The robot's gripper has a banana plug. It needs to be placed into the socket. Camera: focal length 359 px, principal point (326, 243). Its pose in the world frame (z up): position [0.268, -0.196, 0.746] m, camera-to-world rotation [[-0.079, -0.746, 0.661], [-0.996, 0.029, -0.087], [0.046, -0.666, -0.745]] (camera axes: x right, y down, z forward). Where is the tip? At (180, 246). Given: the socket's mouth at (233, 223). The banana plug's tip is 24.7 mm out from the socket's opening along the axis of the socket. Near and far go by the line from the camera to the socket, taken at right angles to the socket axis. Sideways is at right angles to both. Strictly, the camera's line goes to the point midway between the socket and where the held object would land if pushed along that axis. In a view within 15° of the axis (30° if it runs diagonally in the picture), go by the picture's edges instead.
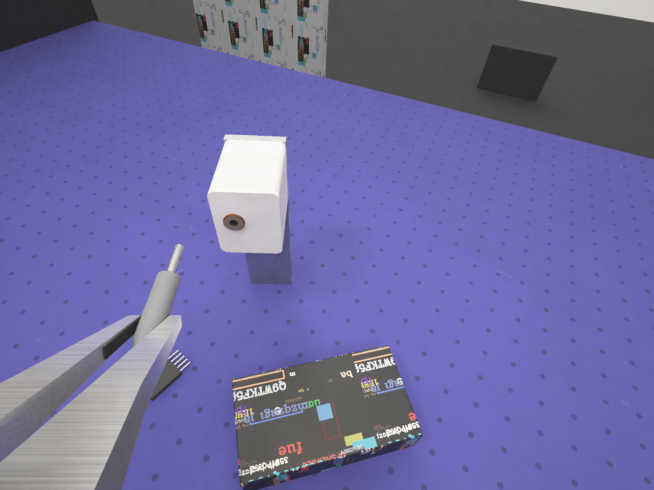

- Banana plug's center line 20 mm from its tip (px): (167, 281)
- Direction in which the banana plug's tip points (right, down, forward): [0.00, -0.75, 0.66]
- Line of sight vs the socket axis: 47°
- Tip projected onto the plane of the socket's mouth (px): (193, 209)
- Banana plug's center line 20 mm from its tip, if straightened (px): (167, 281)

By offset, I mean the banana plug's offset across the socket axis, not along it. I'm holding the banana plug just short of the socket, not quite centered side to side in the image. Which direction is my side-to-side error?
Leftward.

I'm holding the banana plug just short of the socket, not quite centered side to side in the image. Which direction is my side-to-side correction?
Rightward.

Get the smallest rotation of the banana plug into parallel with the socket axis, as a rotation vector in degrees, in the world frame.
[0, 0, 0]

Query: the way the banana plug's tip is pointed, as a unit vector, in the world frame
[1.00, -0.08, 0.01]

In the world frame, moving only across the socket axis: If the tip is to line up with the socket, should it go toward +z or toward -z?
-z
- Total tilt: 0°
